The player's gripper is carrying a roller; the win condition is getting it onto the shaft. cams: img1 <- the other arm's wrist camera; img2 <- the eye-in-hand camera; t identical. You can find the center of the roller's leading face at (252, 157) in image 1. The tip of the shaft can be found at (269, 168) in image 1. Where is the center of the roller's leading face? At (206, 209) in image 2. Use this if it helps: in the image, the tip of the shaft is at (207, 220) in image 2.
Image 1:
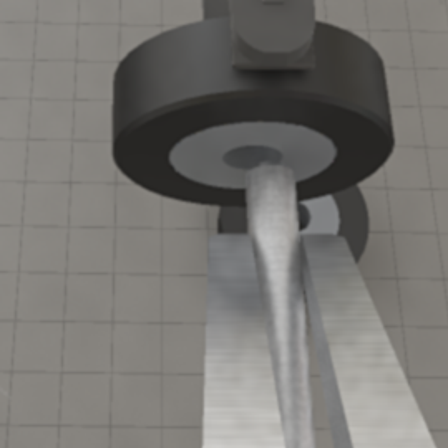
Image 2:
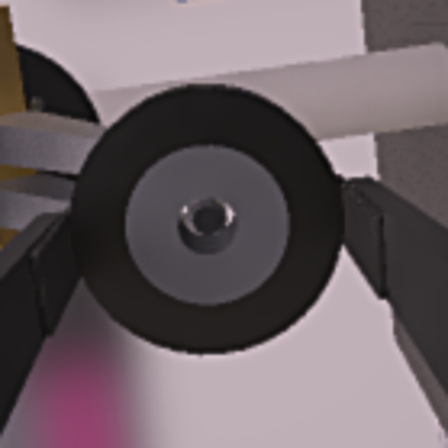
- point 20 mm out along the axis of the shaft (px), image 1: (262, 58)
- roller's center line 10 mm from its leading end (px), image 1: (249, 101)
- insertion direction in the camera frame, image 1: [0.00, 0.83, -0.56]
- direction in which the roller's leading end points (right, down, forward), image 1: [0.00, 0.83, -0.55]
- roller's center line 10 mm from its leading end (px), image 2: (207, 222)
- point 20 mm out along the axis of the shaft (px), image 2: (208, 250)
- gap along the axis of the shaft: 1.9 mm
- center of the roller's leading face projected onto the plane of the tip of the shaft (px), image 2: (206, 207)
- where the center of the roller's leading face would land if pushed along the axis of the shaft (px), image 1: (253, 168)
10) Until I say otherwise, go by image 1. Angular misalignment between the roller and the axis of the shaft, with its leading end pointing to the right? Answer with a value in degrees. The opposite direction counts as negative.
0
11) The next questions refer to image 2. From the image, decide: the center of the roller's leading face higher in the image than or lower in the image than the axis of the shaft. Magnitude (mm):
higher, 2.6 mm
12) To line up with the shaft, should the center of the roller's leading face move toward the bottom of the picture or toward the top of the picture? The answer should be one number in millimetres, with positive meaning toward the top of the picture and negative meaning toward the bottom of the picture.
-2.6
